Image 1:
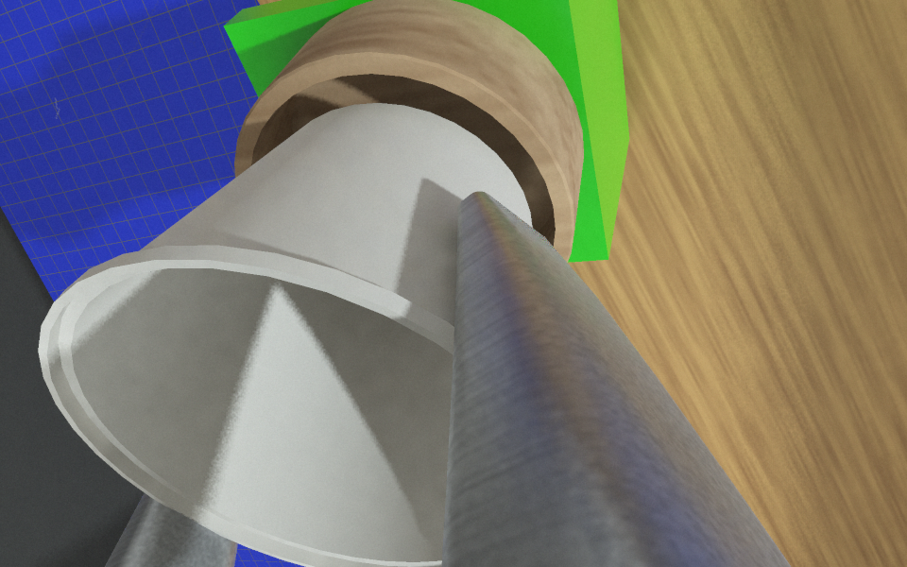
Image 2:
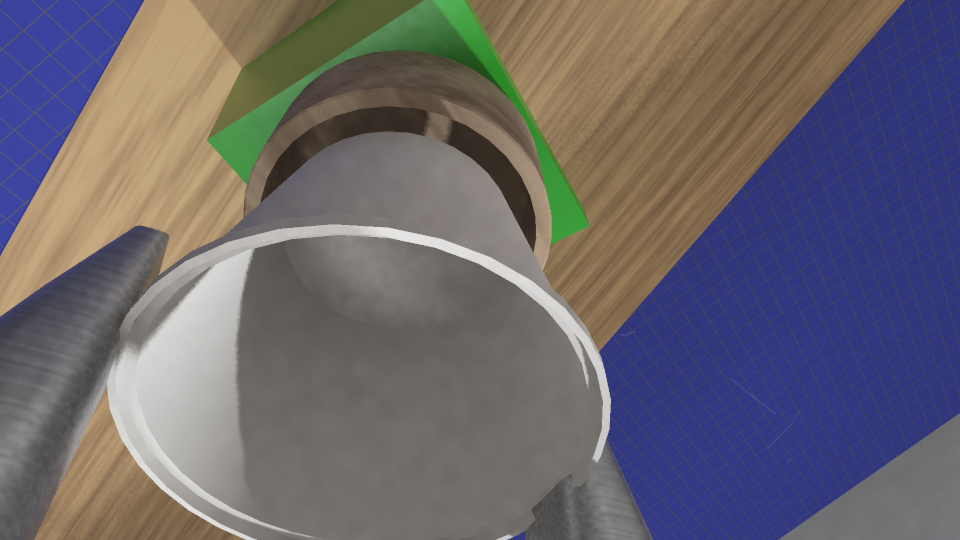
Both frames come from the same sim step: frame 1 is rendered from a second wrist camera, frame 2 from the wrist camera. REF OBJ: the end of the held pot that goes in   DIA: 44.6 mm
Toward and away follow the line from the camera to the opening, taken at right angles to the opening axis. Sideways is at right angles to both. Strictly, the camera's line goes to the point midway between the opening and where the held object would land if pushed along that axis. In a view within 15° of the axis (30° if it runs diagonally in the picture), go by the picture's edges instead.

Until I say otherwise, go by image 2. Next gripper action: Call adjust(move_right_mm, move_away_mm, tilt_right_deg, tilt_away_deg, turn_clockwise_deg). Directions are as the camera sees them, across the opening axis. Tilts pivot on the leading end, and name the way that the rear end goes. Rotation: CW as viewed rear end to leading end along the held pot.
adjust(0.3, -0.5, 0, 0, 0)
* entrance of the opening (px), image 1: (398, 220)
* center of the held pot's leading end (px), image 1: (400, 224)
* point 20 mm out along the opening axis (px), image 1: (363, 303)
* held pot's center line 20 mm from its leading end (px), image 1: (365, 306)
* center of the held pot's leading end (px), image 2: (397, 241)
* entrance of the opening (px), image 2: (399, 238)
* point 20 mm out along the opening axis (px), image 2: (389, 303)
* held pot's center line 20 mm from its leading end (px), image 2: (387, 306)
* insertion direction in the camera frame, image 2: [-0.02, -0.58, 0.82]
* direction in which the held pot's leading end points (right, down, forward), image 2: [-0.02, -0.58, 0.82]
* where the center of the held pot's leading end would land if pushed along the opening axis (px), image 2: (397, 240)
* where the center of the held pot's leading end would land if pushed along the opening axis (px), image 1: (401, 223)
